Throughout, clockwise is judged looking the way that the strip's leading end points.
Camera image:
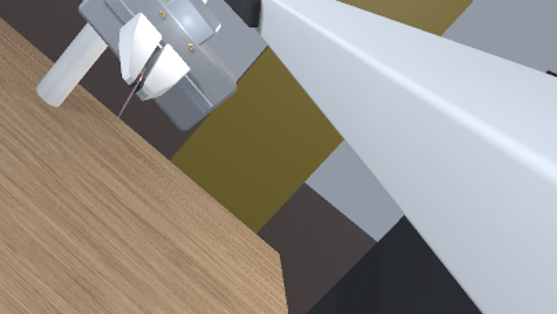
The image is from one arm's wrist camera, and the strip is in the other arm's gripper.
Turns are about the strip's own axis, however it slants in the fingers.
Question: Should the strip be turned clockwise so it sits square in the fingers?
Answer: no
